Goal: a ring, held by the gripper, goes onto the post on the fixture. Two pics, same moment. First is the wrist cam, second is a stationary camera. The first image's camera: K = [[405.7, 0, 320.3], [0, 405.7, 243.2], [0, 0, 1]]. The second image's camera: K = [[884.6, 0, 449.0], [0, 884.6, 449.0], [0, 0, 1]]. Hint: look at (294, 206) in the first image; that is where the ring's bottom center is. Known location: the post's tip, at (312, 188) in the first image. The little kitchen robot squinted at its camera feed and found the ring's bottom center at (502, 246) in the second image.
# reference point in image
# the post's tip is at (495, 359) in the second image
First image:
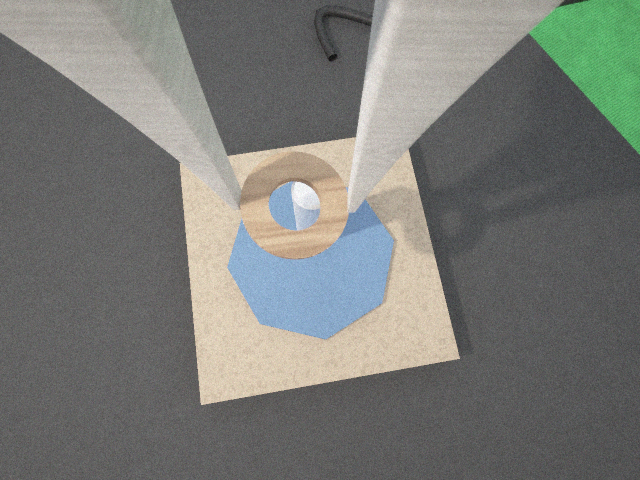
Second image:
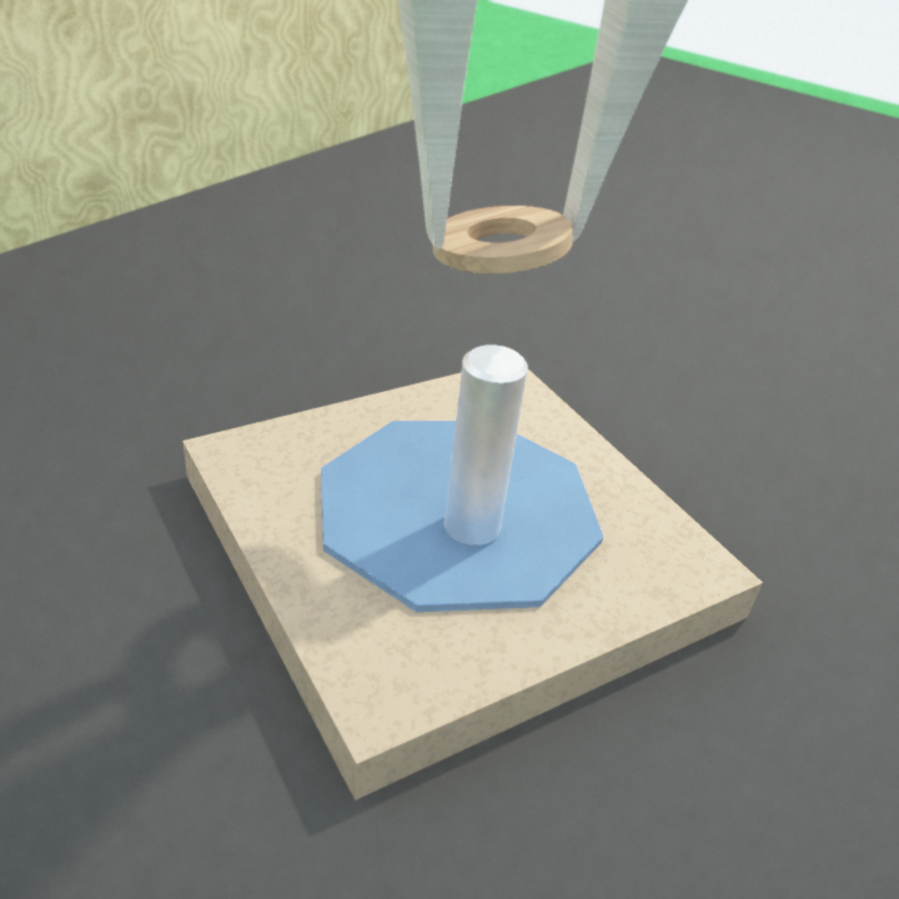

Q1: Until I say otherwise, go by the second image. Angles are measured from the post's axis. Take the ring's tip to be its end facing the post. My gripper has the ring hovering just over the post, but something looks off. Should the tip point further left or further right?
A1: Further left.
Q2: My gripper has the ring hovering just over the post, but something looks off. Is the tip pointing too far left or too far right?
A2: Too far right.
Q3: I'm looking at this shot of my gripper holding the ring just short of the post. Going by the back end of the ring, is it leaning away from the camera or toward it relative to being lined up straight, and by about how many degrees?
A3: Away from the camera, 3°
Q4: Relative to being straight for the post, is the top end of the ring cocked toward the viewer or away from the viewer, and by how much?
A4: Away from the viewer, 3°
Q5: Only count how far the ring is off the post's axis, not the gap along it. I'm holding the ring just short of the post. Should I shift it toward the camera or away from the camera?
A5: I should shift it toward the camera.
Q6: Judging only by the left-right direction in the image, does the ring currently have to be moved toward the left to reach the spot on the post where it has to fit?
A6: No
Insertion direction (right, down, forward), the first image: [-0.01, 0.26, 0.97]
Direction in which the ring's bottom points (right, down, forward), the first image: [-0.15, 0.13, 0.98]
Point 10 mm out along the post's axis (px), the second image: (500, 325)
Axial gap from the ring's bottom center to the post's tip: 22.9 mm
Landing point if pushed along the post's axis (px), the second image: (491, 325)
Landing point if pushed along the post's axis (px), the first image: (297, 227)
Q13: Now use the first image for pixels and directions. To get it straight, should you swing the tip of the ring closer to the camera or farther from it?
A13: closer
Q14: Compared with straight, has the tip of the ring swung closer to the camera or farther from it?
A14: farther
